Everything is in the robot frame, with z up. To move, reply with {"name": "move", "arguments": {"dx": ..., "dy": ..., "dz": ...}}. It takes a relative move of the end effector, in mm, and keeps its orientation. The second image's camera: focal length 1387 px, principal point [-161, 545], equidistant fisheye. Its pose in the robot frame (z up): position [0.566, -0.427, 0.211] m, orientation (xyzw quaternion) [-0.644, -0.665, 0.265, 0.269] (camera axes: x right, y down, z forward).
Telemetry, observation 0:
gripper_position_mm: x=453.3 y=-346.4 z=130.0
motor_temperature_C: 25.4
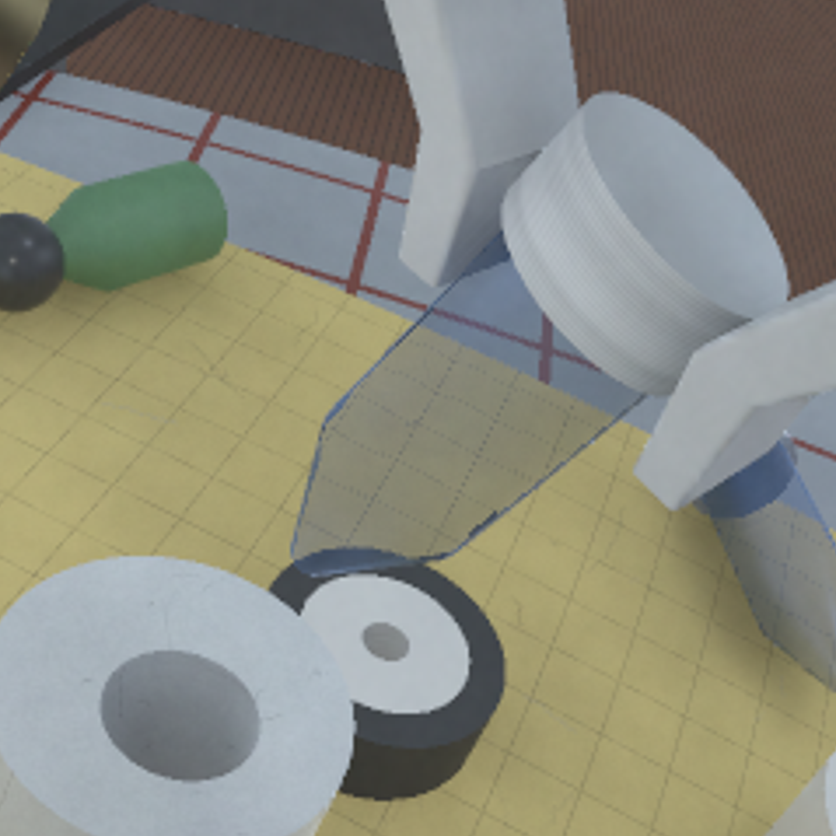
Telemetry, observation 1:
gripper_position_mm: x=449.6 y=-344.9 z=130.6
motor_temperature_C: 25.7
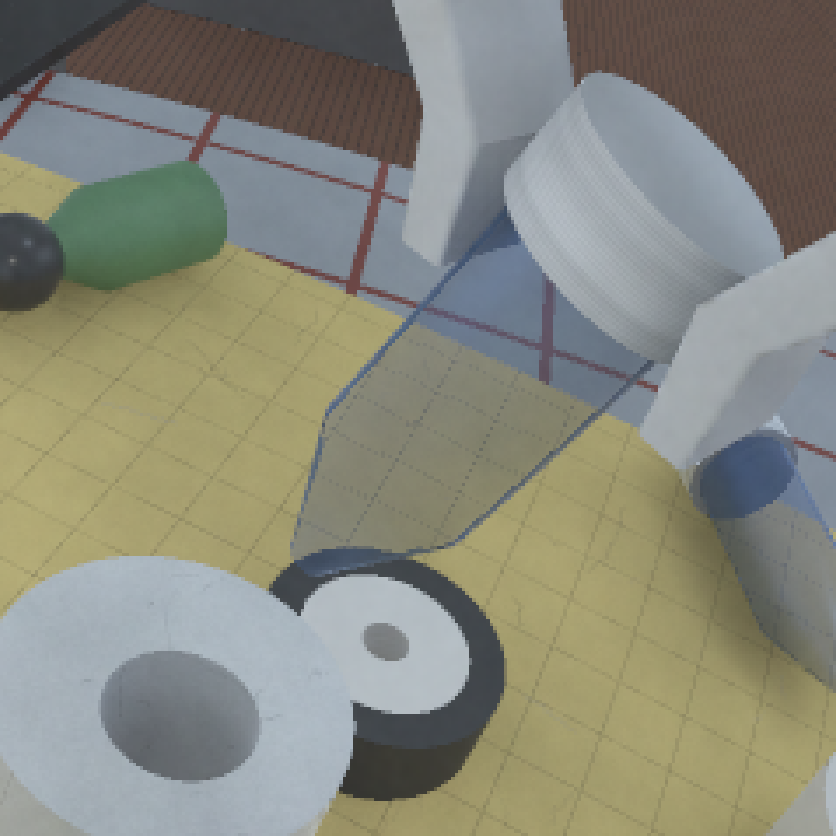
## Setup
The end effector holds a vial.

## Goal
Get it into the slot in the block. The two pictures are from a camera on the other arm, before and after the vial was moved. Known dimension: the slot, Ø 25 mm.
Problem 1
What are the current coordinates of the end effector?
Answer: x=449.6 y=-344.9 z=130.6
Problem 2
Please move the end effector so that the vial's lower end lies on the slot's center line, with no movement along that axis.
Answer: {"name": "move", "arguments": {"dx": 3.8, "dy": -12.7, "dz": 0.0}}
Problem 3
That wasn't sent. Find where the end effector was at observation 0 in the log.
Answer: x=453.3 y=-346.4 z=130.0
